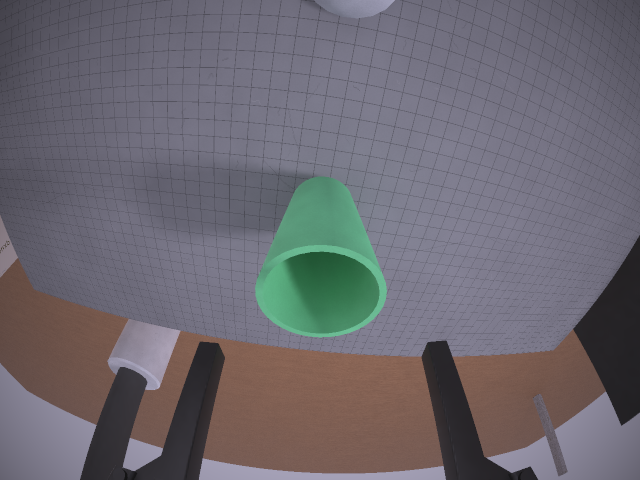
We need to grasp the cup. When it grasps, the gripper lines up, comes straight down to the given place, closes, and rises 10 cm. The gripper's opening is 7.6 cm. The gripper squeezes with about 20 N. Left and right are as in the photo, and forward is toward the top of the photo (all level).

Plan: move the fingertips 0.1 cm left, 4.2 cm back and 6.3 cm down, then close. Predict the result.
It slips out as the fingers close.

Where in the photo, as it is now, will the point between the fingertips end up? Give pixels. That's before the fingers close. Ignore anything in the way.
(321, 305)
